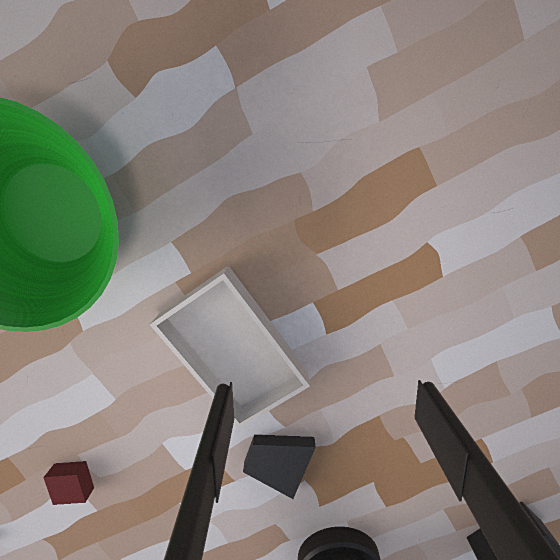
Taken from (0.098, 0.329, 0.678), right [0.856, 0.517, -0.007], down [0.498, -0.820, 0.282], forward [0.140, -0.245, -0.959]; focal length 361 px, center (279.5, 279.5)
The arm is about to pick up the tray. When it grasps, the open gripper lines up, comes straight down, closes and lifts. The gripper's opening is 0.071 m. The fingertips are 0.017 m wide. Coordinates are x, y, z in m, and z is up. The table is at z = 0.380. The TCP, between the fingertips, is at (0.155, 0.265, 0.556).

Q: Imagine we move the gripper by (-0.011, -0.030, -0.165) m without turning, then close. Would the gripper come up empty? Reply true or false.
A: false
